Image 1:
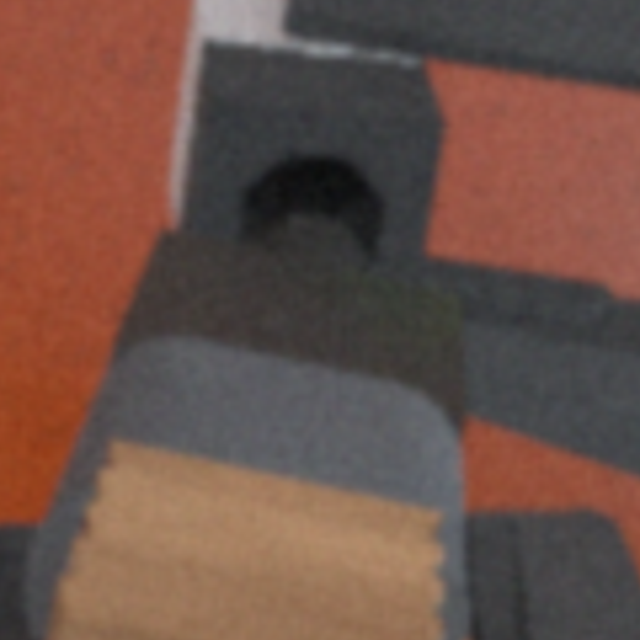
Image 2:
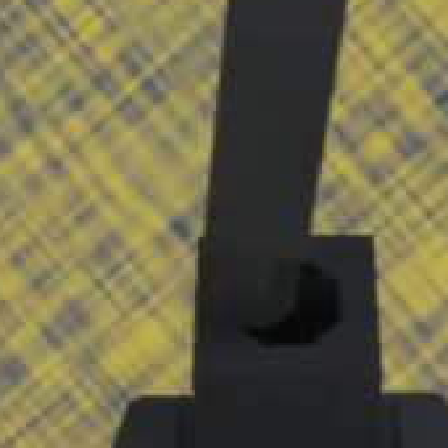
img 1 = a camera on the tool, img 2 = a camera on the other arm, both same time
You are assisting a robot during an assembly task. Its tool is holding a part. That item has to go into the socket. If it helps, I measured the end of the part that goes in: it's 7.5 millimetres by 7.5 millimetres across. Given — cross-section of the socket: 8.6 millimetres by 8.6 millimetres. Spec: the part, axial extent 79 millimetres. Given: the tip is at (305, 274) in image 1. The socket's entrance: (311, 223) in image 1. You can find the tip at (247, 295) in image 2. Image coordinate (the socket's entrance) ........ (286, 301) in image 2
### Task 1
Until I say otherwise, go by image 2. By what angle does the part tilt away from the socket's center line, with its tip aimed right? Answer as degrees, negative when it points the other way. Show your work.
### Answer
Tip at (247, 295)
20 mm back along its center line: (275, 84)
If it were straight, that would be at (240, 104)
The difference has a component of 36.2 px right
At about 14.44 px/mm, that's 36.2 / 14.44 = 2.5 mm
Its rear end leans asin(2.5 / 20) = 7° that way, so its tip points left
Answer: -7

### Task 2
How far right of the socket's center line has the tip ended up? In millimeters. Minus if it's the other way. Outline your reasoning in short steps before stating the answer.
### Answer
Tip at (247, 295), socket at (286, 301)
Gap along the axis ≈ 0.8 mm
Pushed straight in, it lands at (248, 301)
Its miss has a component of 38.6 px left
Scale that way ≈ 12.65 px/mm
Offset = 38.6 / 12.65 = 3.1 mm
Answer: -3.1

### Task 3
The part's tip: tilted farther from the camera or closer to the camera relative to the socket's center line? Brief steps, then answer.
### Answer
If it were straight, the part would be seen about 41° from end-on
It's seen about 48° from end-on
Its rear end leans 48 - 41 = 7° farther from the camera, so its tip points closer to the camera
Answer: Closer
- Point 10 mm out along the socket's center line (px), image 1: (323, 282)
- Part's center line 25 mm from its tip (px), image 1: (286, 382)
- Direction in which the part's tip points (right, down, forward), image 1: [0.05, -0.20, 0.98]
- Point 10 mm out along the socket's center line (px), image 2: (285, 213)
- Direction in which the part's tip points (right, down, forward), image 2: [-0.13, 0.77, 0.63]
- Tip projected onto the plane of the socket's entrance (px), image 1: (304, 269)
